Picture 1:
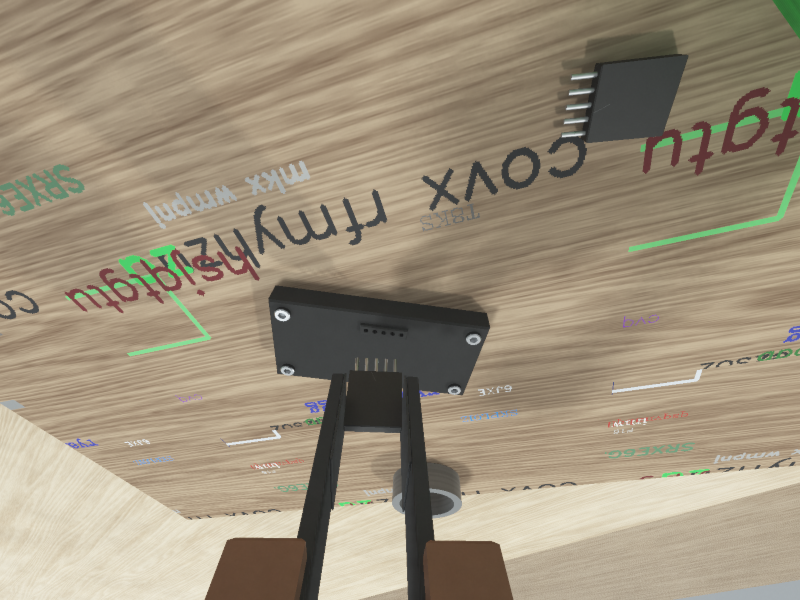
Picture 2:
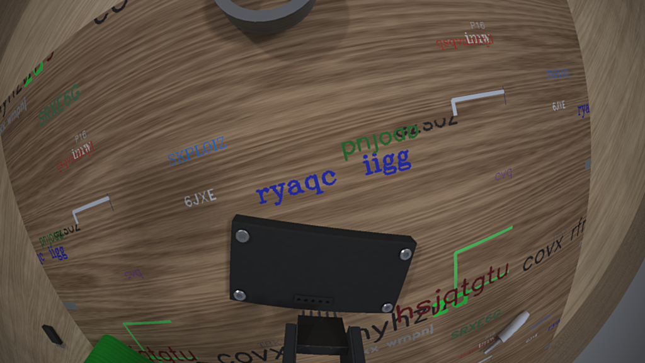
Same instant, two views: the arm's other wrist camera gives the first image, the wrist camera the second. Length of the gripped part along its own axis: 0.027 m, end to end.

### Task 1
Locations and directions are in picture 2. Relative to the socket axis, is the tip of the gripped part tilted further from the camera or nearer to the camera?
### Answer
further

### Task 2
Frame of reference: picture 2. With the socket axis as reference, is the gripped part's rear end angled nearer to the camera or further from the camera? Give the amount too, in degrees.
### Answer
nearer, 8°

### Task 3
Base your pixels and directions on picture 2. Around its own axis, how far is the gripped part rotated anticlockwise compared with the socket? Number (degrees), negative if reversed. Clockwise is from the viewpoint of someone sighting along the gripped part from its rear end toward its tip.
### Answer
3

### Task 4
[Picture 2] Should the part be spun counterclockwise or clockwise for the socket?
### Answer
Clockwise

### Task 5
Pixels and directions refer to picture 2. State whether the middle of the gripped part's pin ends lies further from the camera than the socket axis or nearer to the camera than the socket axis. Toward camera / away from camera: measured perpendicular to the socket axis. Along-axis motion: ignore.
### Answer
nearer

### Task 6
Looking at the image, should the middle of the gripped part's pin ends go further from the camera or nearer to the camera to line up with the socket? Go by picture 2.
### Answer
further
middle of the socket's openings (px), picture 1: [383, 333]
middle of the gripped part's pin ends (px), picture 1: [376, 359]
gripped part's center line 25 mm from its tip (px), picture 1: [372, 424]
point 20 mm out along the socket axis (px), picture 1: [379, 372]
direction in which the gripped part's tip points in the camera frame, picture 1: [0.00, -0.72, 0.69]
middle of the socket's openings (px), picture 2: [313, 301]
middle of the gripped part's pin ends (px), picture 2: [319, 312]
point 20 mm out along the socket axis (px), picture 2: [315, 329]
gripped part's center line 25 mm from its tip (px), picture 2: [322, 348]
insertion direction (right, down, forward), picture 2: [-0.09, -0.23, 0.97]
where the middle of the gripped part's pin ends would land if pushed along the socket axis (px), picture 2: [317, 296]
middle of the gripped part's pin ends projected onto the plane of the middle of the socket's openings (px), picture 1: [379, 337]
